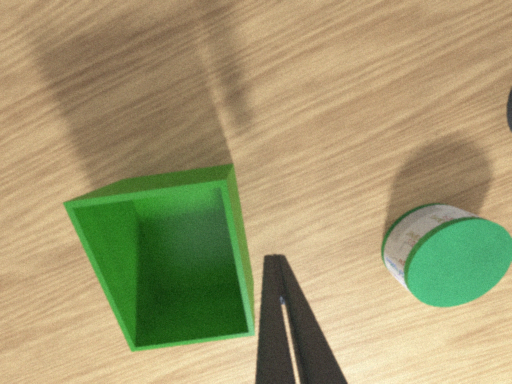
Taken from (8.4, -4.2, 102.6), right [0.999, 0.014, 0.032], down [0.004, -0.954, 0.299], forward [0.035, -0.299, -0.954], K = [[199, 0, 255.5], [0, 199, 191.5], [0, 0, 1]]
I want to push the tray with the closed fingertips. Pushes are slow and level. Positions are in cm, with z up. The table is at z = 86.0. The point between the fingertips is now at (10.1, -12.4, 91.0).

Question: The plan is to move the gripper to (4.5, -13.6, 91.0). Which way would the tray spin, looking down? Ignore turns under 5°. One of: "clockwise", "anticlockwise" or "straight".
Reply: straight

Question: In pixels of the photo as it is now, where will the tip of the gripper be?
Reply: (191, 271)

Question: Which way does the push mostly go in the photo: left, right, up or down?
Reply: left

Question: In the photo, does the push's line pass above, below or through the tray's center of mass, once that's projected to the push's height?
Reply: Through it

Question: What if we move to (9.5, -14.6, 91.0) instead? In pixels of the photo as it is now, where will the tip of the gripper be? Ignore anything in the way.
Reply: (264, 283)
